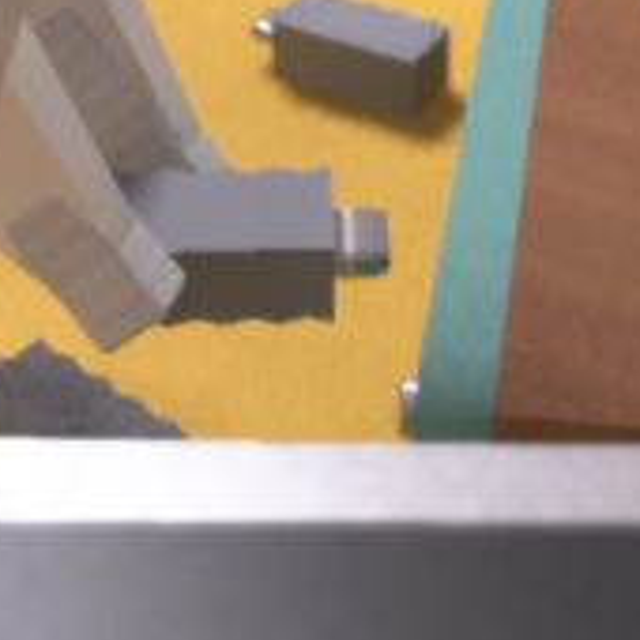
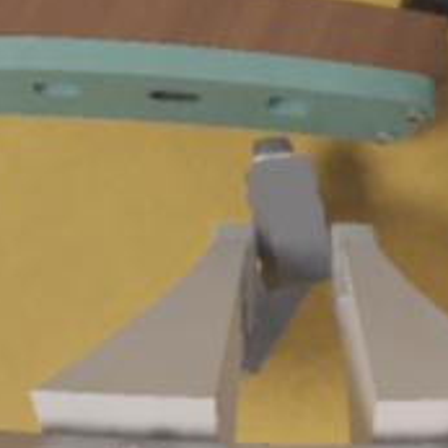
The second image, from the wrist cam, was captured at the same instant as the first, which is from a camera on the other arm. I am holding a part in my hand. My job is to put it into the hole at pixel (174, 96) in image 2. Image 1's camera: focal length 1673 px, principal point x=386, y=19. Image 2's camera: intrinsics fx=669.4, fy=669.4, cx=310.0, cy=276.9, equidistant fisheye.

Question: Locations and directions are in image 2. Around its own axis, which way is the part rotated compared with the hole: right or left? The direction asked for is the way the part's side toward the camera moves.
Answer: Right
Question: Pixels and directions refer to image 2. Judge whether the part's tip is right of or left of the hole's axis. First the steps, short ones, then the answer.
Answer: Tip at x=270, y=139, hole at x=174, y=96
Gap along the axis ≈ 7.2 mm
Pushed straight in, it lands at x=271, y=106
Its miss has a component of 98.2 px right
Scale that way ≈ 4.91 px/mm
Offset = 98.2 / 4.91 = 20.0 mm
=> Right
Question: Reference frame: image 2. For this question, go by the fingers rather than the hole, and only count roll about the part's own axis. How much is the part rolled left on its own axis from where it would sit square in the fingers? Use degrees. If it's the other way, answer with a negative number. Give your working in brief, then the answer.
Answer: Across its tip, its midline runs from x=254, y=141 to x=286, y=138
Square in the fingers, that would run from x=254, y=143 to x=287, y=136
So it's rolled about 19° right
=> -19
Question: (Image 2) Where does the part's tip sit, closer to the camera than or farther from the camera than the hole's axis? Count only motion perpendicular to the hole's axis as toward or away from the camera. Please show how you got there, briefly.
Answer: Image 2: tip at x=270, y=139, hole at x=174, y=96
Image 1: tip at x=388, y=242, hole at x=479, y=123
Let g be the gap along the axis, d the offset away from image 2's camera, and s the offset to the right in image 2
s ≈ 20.0 mm
In image 2 it looks 7.5 mm out along the axis: 0.94 g + 0.35 d - 0.03 s = 7.5
In image 1 it looks 12.6 mm across the axis (down is positive): 0.88 d + 0.47 s = 12.6
Solving: g = 7.3 mm, d = 3.6 mm
=> Farther
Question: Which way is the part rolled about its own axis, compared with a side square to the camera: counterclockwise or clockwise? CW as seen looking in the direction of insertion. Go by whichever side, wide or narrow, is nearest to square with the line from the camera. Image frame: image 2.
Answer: Clockwise
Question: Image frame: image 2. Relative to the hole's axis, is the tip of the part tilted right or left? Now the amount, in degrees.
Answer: 12° left
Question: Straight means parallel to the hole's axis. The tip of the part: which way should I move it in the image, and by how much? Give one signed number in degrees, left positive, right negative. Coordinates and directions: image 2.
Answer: -12°
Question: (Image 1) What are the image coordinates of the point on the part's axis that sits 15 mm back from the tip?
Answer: x=239, y=246
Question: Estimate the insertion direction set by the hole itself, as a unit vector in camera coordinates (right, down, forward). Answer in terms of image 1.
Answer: [0.99, 0.05, -0.14]
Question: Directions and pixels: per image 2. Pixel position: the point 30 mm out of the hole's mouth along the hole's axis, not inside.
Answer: x=165, y=244
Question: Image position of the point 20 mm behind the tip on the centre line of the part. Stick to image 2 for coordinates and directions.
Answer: x=290, y=234
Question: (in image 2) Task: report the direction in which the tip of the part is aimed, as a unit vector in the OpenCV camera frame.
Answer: [-0.20, -0.98, 0.09]
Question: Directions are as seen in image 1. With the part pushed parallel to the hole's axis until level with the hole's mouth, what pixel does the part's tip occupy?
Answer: x=458, y=247
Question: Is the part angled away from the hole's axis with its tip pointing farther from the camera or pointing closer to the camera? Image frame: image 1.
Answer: Farther
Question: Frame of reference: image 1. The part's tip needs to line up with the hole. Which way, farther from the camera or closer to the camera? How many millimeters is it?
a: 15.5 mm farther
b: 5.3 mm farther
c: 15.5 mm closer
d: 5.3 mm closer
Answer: a
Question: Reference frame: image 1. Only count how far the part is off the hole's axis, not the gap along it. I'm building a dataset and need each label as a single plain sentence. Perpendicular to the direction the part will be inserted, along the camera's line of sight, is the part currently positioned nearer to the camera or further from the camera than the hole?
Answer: It is positioned nearer to the camera.
